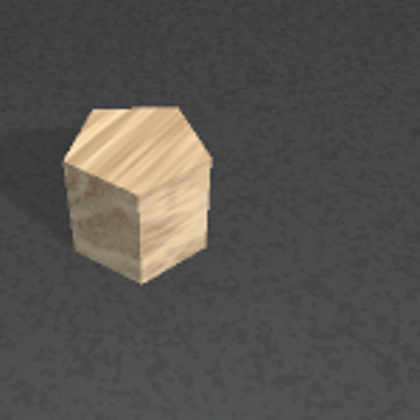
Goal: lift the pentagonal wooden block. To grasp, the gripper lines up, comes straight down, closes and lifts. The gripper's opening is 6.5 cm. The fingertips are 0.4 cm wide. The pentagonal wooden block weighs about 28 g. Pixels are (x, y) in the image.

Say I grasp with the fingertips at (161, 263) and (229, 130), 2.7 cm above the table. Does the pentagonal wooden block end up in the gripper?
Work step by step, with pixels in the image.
Way in: clear.
The fingers overlap it by 1.1 cm from their tips.
They meet a corner or a slope.
That's too steep for friction to hold.
Answer: No
